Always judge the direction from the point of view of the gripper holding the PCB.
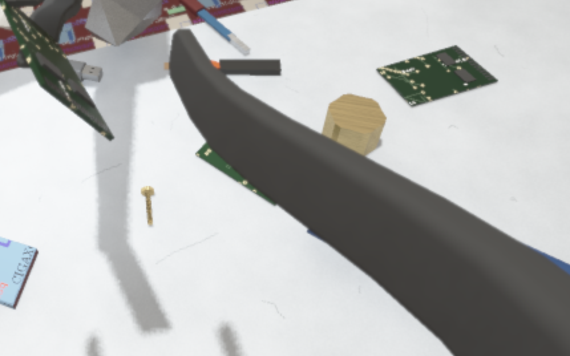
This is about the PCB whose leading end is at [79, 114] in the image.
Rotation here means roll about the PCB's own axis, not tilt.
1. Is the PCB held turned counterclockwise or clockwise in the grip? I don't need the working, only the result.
clockwise
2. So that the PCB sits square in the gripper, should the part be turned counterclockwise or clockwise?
counterclockwise
